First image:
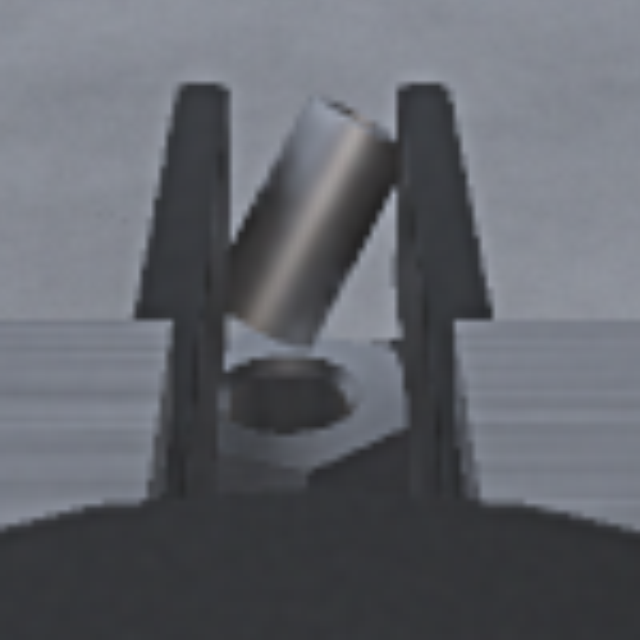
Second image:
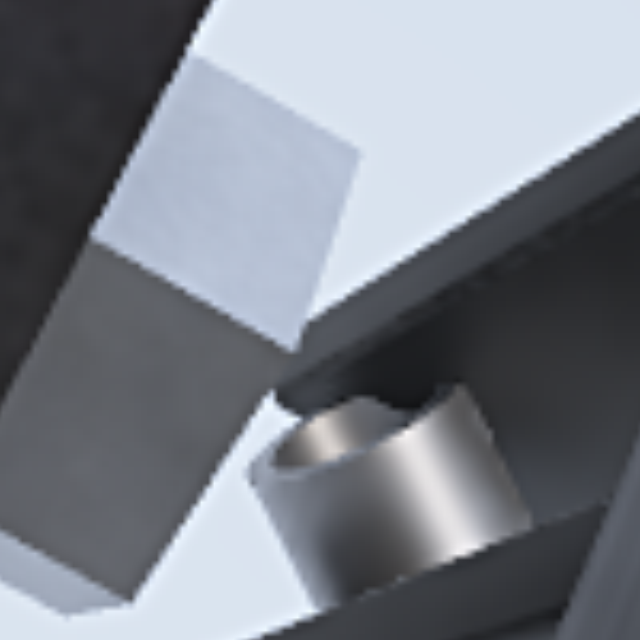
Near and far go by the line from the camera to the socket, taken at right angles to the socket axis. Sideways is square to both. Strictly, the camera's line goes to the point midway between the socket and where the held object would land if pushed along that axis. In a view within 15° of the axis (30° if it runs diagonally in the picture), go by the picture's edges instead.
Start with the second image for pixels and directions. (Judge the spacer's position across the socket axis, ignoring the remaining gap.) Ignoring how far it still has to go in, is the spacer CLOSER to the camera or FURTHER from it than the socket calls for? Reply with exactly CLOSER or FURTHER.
FURTHER
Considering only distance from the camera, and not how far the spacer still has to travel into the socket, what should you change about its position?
Move it closer to the camera
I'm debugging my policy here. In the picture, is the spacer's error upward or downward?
Upward
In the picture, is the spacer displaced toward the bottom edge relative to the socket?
No
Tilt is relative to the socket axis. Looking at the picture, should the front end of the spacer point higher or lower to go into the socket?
lower
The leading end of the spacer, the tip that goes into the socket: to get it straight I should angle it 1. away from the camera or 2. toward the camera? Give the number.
1
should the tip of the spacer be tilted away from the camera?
yes
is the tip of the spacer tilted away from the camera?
no
